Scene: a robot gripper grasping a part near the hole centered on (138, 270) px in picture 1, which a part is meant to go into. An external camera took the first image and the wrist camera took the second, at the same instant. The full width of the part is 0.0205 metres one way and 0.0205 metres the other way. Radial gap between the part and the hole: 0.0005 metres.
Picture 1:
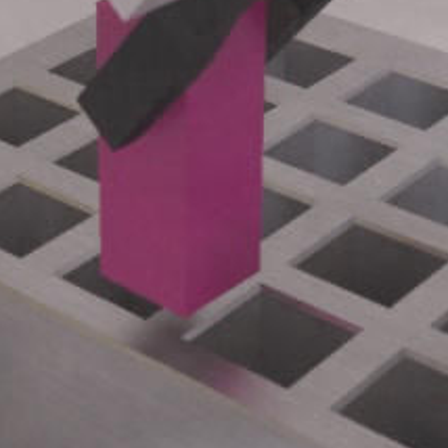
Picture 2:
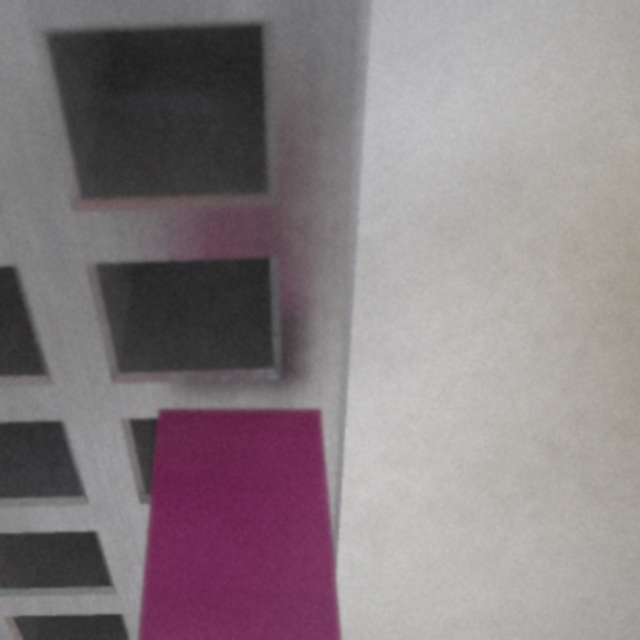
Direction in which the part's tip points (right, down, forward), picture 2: [0.00, -0.63, 0.78]
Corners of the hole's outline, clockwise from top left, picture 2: (127, 422), (275, 418), (277, 497), (145, 500)
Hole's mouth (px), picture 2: (206, 462)
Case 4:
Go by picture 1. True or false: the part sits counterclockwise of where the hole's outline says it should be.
False.
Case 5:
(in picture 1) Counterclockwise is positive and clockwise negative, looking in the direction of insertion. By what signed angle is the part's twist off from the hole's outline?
-3°
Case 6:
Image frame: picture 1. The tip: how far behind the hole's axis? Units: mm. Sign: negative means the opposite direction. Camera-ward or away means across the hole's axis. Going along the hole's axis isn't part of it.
-14
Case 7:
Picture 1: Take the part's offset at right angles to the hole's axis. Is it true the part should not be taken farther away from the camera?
No
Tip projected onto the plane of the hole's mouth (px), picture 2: (239, 401)
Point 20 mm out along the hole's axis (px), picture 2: (202, 594)
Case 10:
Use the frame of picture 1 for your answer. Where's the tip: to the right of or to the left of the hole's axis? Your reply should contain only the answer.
Right
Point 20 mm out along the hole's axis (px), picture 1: (137, 178)
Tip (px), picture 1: (180, 275)
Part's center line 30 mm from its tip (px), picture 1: (180, 129)
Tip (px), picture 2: (239, 451)
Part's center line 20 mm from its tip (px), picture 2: (239, 604)
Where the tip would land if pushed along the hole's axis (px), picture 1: (180, 312)
